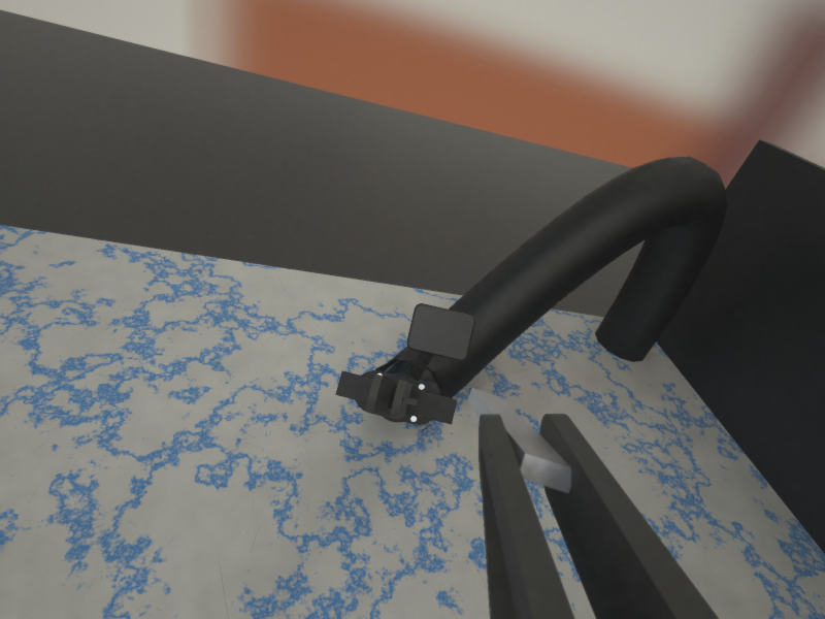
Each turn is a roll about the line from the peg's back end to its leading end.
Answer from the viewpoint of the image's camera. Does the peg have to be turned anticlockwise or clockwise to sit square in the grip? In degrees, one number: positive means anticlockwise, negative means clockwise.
19
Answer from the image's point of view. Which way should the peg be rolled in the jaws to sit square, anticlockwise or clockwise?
anticlockwise
